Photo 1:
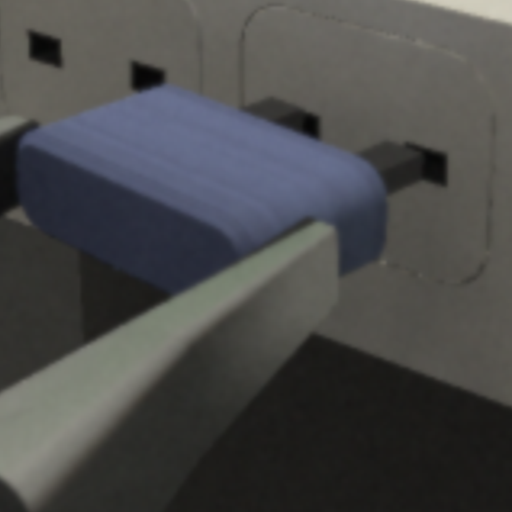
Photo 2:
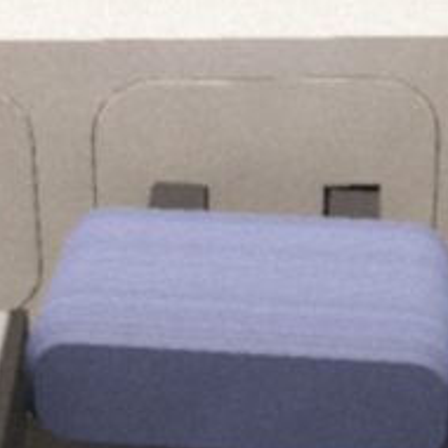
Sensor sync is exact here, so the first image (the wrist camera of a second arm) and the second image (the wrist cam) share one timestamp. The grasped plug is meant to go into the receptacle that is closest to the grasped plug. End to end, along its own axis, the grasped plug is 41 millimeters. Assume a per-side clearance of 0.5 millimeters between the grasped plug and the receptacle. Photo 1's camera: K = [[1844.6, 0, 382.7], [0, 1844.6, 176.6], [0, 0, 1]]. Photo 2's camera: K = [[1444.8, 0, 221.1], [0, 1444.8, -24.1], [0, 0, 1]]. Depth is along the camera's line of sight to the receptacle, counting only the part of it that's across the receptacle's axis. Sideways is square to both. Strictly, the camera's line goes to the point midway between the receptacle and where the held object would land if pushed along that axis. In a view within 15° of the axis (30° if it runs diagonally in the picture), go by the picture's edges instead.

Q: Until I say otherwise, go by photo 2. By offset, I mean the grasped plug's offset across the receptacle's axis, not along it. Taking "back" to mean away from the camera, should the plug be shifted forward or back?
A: back
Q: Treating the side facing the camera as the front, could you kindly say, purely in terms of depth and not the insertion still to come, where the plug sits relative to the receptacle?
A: In front of it
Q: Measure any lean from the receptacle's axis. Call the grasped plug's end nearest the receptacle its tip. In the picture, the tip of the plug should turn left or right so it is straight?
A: left
